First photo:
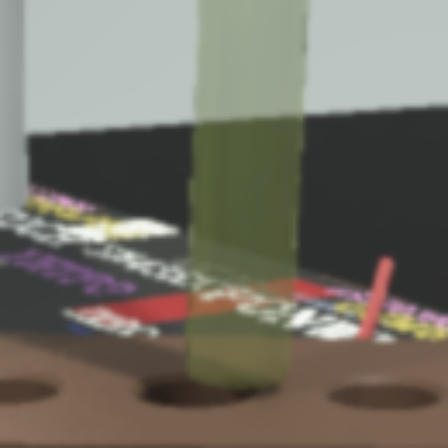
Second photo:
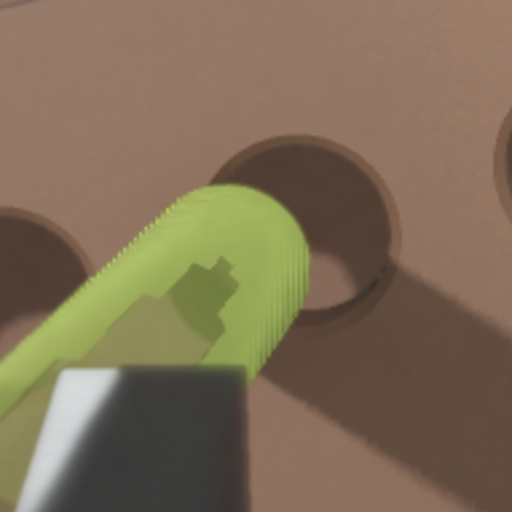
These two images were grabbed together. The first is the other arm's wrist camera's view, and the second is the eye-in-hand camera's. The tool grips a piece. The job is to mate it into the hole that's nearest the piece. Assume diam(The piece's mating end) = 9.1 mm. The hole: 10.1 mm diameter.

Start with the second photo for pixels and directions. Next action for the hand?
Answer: Swing the piece's back end 2° to the right, pivoting on its tip. Shift the piece 4 mm to the right and 1 mm toward the top of the picture. Then guide it straight in.
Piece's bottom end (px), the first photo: [237, 375]
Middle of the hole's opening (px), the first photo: [193, 389]
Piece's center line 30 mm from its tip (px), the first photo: [252, 33]
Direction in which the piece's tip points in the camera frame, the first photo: [-0.08, 0.96, 0.27]
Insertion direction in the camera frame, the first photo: [-0.04, 0.96, 0.27]
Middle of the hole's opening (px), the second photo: [297, 237]
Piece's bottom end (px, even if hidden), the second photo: [229, 264]
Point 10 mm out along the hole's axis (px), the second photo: [277, 273]
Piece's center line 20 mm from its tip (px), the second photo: [159, 346]
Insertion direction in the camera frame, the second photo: [0.03, -0.04, 1.00]
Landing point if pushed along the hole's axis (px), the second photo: [232, 260]
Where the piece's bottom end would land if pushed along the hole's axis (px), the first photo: [236, 389]
